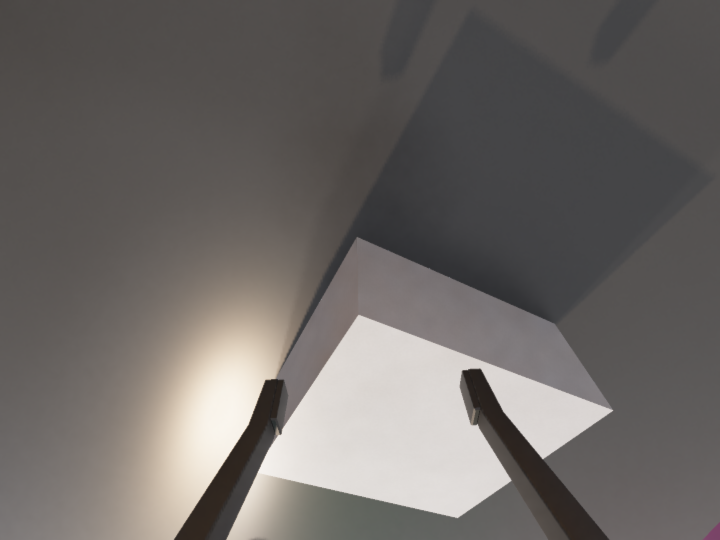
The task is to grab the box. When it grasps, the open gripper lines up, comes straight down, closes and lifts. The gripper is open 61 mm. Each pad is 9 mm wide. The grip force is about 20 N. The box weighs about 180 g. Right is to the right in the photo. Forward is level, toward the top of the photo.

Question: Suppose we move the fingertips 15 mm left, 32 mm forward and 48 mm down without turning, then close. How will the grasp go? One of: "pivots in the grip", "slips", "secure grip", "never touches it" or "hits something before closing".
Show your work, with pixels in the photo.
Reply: Open fingertips: [258, 241] and [407, 232]
Their height above the table: 13 mm
Way in: clear.
Between the pads: nothing. They close 3 mm to the side of it.
Answer: never touches it

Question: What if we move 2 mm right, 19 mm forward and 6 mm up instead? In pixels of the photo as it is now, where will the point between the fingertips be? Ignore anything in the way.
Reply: [381, 356]

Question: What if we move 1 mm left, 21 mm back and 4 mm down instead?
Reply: [369, 407]

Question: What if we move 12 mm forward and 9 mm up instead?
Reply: [374, 381]

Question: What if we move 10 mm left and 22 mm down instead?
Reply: [345, 337]
